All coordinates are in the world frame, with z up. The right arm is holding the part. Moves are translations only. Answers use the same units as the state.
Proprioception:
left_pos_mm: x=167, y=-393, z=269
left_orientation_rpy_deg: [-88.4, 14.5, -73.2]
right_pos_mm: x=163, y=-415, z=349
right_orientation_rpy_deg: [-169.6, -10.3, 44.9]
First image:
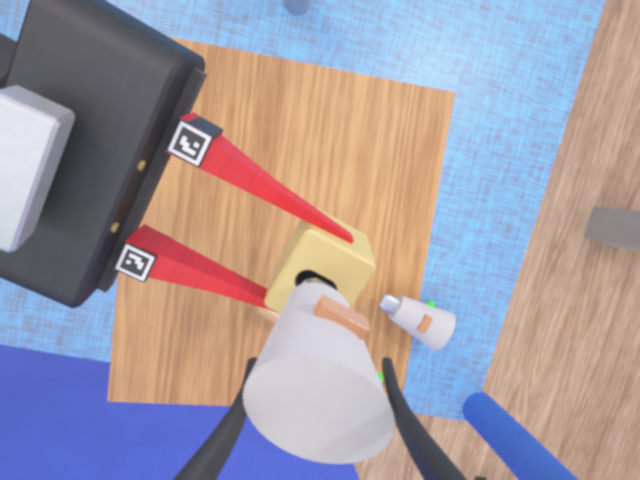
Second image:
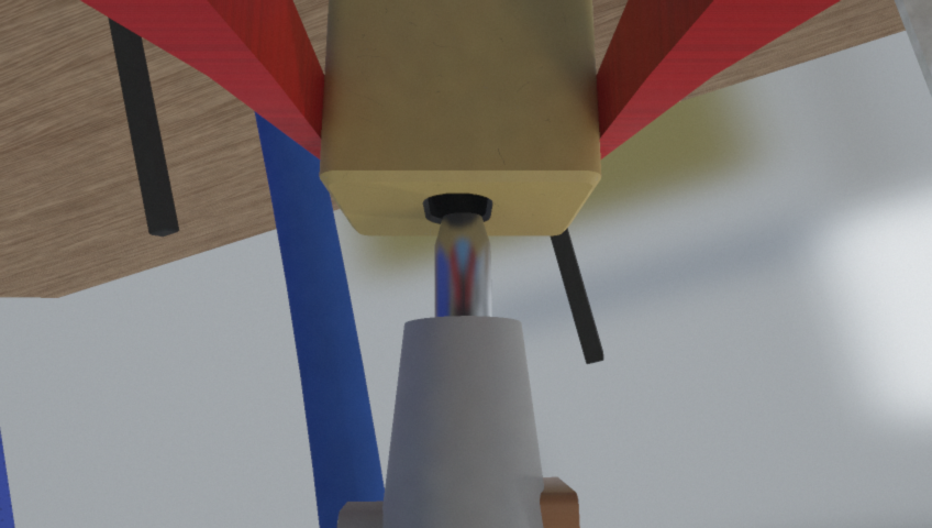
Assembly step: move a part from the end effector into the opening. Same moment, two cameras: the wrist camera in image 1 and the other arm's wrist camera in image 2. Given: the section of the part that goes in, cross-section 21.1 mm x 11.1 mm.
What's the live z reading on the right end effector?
349
